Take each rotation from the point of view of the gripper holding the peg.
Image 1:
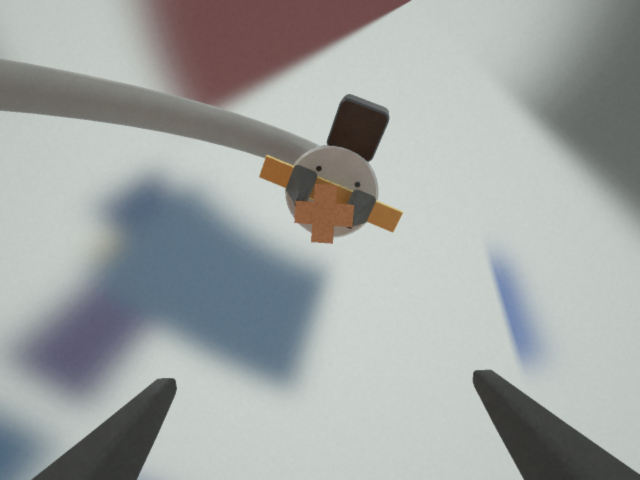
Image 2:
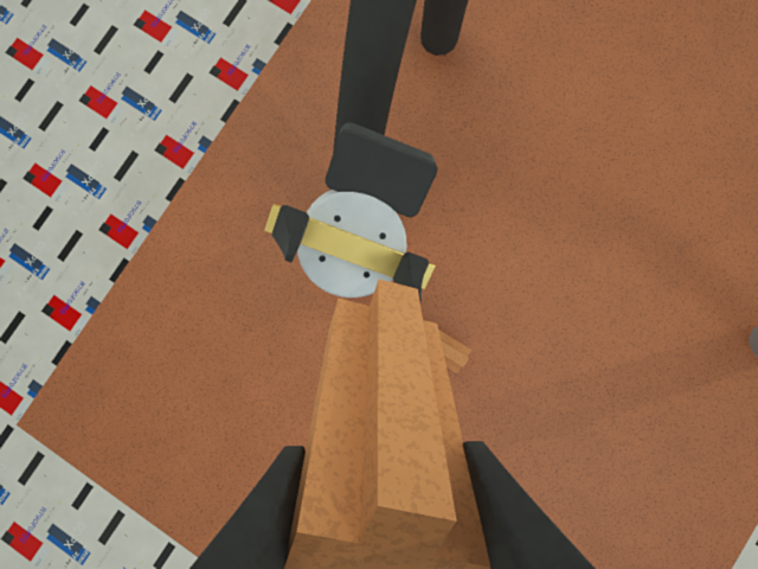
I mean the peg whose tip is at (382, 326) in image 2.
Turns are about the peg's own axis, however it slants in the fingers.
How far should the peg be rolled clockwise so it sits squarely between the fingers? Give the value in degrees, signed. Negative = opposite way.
-18
